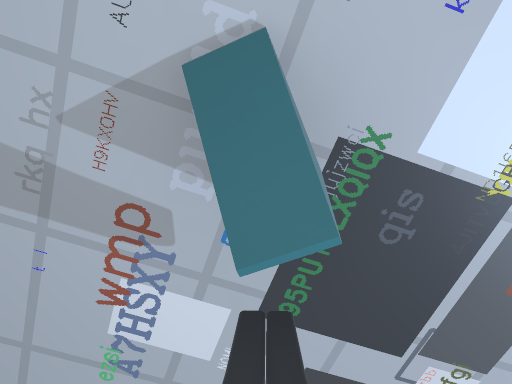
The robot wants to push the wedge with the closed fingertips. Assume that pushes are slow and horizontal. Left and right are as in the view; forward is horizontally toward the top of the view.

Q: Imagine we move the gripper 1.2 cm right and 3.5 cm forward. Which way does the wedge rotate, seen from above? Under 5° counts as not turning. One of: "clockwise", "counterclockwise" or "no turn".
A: counterclockwise

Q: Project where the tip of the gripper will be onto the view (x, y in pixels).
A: [317, 219]

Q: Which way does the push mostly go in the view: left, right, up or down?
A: up

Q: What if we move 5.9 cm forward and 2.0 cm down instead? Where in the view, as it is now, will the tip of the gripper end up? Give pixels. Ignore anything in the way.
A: [269, 99]

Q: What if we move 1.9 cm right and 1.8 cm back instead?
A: [331, 375]

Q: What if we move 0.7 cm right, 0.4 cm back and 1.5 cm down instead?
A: [287, 303]

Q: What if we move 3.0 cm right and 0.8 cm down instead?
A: [369, 310]
